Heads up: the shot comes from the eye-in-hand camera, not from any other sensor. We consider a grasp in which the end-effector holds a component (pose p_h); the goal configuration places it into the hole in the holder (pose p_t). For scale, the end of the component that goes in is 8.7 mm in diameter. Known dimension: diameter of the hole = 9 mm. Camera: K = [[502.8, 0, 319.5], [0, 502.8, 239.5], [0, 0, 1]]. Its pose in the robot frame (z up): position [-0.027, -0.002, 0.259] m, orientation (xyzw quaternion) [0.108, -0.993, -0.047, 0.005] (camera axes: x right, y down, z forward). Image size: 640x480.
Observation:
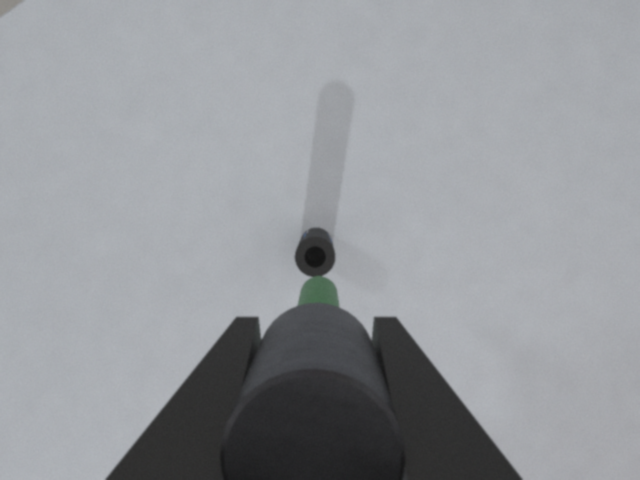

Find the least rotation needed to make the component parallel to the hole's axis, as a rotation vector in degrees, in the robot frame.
[0, 0, 0]
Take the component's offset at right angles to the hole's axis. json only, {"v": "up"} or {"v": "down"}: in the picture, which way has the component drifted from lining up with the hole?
{"v": "up"}
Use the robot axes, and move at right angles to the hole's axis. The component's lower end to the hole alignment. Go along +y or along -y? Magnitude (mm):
3.1 mm +y
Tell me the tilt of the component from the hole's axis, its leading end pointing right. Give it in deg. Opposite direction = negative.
0
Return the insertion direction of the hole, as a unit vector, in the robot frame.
[0.00, 0.00, -1.00]
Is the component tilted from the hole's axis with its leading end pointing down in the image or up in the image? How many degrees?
0°
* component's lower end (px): [318, 294]
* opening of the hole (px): [315, 257]
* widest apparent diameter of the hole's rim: 22 px
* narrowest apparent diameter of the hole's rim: 21 px
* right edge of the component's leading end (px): [337, 294]
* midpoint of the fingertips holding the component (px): [316, 328]
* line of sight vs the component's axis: 12°
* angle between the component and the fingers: 34°
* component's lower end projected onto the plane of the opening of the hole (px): [319, 250]
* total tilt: 0°
